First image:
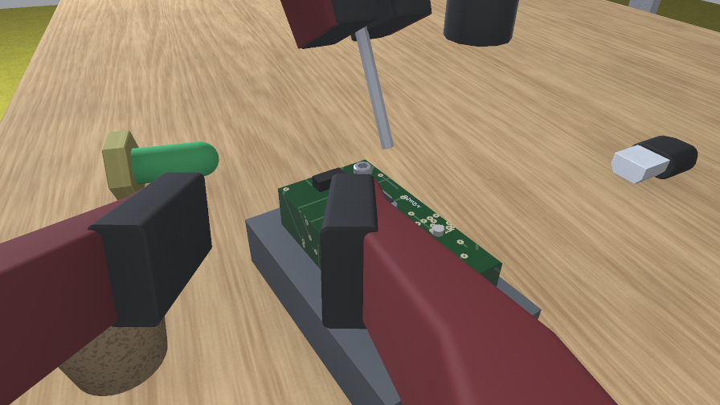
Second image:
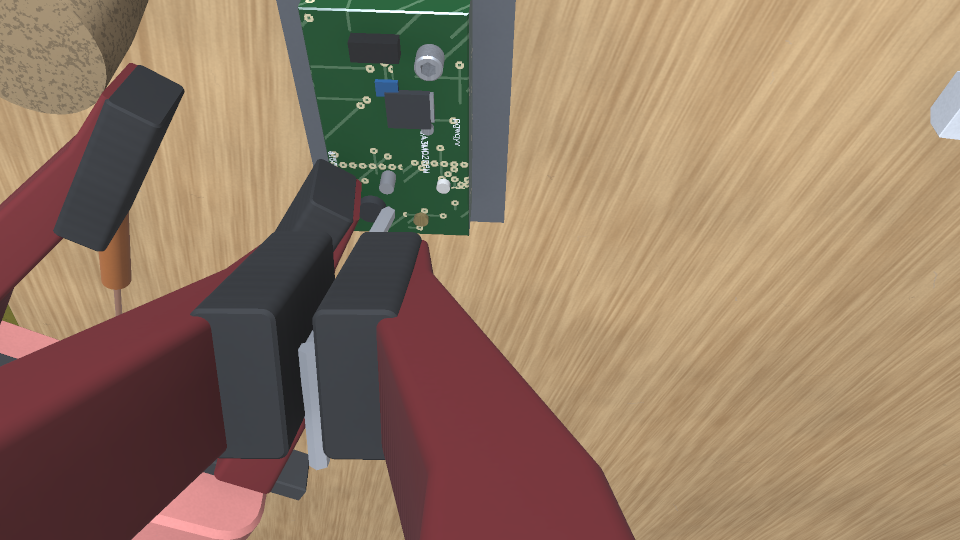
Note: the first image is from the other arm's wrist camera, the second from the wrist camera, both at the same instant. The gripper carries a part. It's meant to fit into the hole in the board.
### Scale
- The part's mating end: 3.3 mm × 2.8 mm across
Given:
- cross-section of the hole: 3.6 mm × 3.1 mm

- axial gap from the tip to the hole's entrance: 19.9 mm
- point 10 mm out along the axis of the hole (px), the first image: (363, 139)
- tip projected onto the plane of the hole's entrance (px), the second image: (400, 153)
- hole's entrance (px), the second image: (428, 69)
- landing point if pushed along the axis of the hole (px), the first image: (384, 207)

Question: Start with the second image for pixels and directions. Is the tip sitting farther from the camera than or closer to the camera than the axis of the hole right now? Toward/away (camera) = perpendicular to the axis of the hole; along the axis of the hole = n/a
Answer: farther

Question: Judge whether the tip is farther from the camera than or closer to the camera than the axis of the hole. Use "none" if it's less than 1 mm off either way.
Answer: farther
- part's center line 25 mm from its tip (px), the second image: (361, 262)
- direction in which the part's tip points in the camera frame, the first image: [0.24, 0.93, 0.29]

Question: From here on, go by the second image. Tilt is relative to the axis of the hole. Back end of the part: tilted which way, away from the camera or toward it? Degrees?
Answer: Toward the camera, 22°

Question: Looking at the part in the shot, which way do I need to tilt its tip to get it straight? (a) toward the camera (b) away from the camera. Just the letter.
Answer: a
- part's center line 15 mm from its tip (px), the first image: (375, 92)
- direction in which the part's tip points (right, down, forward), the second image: [0.08, -0.44, 0.89]
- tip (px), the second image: (388, 212)
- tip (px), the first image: (388, 147)
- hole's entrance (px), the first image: (362, 165)
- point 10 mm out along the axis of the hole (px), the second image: (423, 97)
